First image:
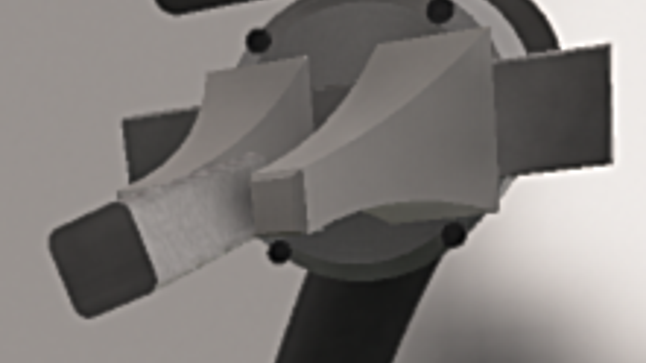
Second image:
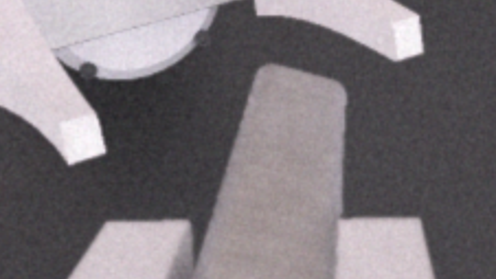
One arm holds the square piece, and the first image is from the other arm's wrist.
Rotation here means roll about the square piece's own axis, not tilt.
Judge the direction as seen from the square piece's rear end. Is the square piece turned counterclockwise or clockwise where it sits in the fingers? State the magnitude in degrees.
16 degrees clockwise

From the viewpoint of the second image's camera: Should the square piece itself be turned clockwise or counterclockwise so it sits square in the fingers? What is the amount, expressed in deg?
16 degrees counterclockwise

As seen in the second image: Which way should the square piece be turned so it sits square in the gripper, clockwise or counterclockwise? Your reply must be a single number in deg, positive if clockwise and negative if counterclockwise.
-16

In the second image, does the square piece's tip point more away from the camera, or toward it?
Away
